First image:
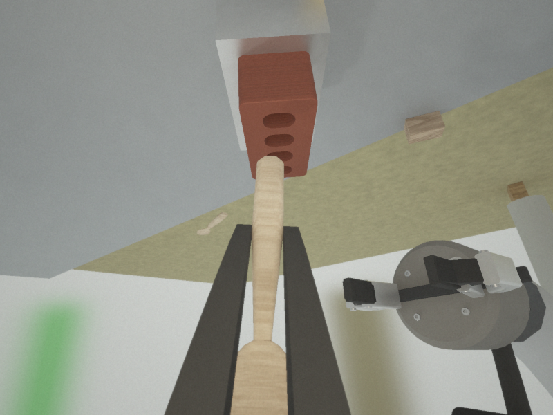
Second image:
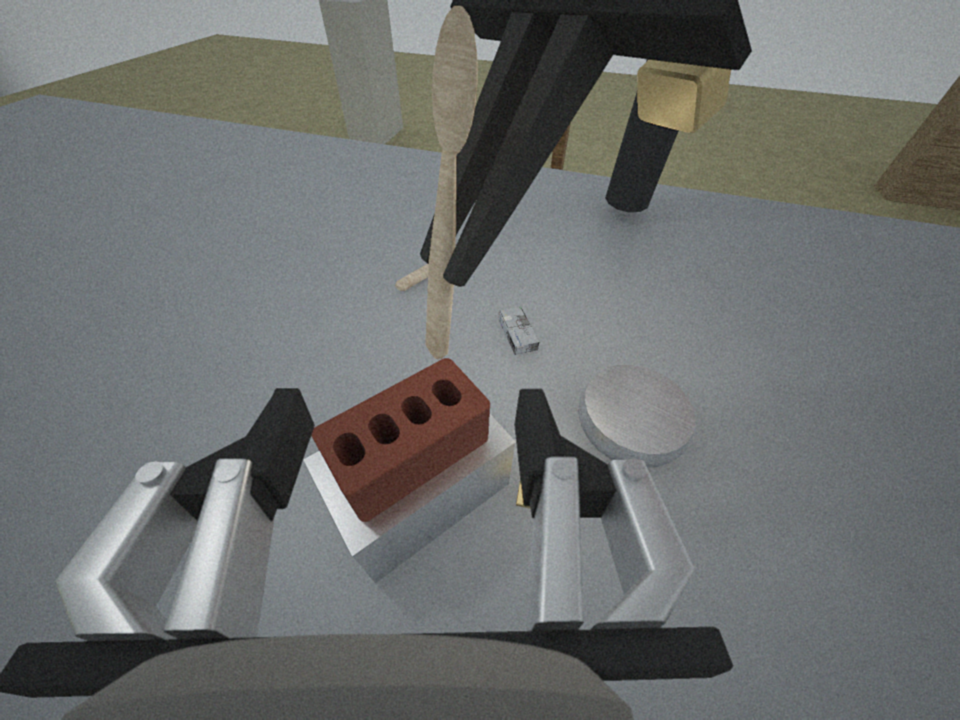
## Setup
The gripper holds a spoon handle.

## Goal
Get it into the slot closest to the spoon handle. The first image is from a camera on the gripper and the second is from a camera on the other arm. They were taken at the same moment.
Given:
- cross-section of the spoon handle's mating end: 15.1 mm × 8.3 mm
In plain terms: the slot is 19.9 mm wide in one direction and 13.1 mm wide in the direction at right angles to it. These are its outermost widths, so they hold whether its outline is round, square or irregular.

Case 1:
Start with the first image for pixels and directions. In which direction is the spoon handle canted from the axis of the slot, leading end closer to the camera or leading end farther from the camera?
Farther

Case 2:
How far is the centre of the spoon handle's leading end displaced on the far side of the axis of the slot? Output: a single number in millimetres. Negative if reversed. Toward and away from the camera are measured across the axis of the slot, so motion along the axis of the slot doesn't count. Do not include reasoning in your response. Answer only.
0.0

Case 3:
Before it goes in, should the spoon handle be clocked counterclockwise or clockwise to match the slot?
counterclockwise

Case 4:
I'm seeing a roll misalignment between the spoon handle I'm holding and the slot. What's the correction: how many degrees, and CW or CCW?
4° CCW

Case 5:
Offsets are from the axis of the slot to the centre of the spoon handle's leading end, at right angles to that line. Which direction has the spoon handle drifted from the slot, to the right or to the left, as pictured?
It has drifted to the left.

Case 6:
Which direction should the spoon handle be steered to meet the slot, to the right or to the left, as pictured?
It should be steered to the right.

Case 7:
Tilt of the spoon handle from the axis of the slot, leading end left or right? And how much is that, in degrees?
Right, 5°

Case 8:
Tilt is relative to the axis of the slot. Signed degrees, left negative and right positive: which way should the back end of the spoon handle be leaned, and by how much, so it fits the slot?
+5°
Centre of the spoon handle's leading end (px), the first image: (270, 159)
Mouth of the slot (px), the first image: (278, 120)
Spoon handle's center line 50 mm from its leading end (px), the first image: (267, 237)
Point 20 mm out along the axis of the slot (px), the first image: (281, 148)
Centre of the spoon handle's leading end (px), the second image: (436, 354)
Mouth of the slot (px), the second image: (446, 392)
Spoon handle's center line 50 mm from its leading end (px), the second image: (441, 264)
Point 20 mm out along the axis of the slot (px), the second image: (444, 369)
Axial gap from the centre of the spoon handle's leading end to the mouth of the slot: 26.4 mm
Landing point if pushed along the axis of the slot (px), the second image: (439, 384)
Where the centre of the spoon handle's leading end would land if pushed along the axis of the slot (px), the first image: (267, 121)

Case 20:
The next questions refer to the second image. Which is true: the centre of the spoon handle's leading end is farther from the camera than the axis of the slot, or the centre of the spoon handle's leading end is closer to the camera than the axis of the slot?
Farther

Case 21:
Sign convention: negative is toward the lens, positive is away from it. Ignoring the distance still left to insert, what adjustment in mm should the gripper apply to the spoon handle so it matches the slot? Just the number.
-5.8

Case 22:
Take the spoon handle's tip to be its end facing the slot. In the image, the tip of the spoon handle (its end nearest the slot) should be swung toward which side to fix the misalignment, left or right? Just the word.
right
